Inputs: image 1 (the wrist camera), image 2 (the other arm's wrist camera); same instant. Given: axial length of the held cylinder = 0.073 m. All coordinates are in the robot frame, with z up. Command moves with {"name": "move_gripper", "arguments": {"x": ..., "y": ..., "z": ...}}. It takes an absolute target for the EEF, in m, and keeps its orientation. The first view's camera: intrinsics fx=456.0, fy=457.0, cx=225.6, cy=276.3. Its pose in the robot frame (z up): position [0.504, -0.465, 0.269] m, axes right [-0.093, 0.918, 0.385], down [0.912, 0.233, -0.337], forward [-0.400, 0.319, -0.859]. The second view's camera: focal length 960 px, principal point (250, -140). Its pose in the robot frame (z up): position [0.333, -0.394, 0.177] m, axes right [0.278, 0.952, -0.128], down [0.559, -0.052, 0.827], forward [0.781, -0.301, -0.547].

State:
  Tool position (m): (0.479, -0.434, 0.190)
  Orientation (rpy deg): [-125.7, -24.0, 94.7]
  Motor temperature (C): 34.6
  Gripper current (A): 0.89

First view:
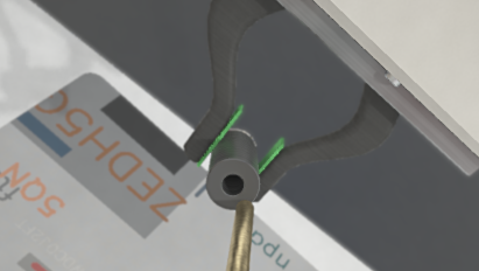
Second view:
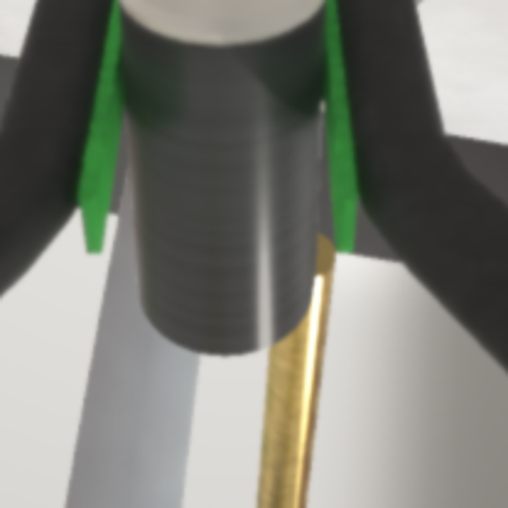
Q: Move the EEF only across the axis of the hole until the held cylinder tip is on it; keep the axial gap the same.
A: {"name": "move_gripper", "arguments": {"x": 0.475, "y": -0.440, "z": 0.194}}

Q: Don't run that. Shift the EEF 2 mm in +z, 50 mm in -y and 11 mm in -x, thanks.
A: {"name": "move_gripper", "arguments": {"x": 0.468, "y": -0.484, "z": 0.192}}
